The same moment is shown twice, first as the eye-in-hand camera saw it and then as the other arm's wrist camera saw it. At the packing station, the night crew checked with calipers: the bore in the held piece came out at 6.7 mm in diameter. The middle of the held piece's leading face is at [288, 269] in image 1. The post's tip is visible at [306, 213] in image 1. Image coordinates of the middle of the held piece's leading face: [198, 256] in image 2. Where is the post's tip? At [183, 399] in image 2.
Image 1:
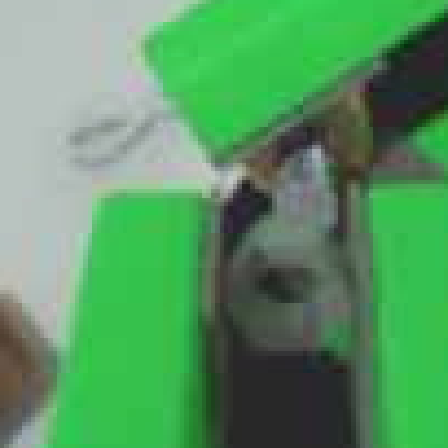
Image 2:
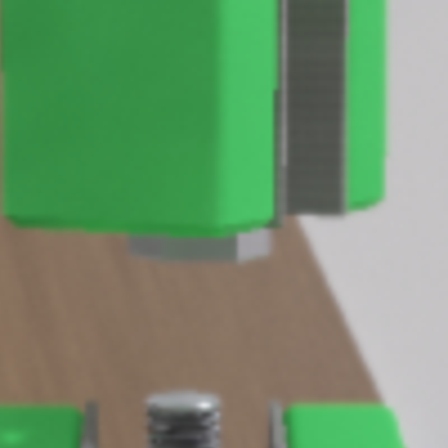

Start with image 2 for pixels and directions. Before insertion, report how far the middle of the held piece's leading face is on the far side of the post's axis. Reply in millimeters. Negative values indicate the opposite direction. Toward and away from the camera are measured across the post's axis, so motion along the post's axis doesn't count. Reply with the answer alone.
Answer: +1
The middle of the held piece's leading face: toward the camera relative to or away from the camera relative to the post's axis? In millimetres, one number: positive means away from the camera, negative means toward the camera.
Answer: +1
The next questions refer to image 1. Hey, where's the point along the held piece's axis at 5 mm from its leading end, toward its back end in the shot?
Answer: [288, 299]
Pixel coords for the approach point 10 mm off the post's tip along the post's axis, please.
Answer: [309, 267]
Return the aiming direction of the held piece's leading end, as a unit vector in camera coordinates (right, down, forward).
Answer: [0.01, -0.34, 0.94]
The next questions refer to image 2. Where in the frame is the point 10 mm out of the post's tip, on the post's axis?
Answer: [183, 270]
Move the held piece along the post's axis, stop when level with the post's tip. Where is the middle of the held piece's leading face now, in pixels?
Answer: [198, 395]
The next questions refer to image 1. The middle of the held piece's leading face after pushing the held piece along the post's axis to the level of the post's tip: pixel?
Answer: [286, 210]
